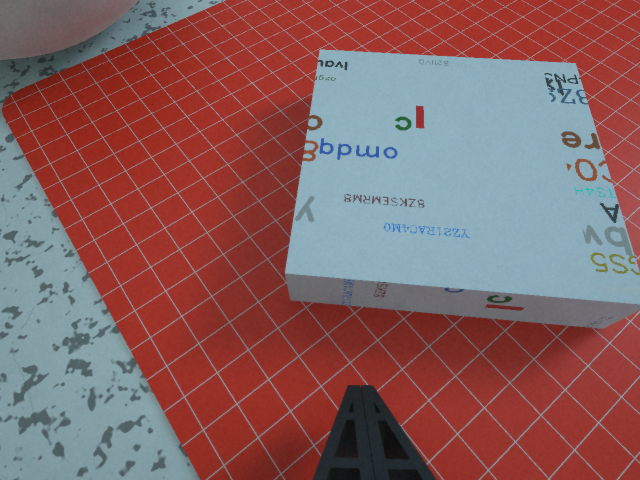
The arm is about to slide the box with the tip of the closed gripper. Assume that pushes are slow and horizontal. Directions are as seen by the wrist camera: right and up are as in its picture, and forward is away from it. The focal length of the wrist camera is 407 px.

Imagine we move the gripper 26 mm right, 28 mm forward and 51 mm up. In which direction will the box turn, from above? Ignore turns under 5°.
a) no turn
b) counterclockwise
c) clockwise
a

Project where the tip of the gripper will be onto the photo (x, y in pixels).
(422, 230)

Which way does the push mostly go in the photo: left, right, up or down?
up

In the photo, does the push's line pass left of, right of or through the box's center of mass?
Through it
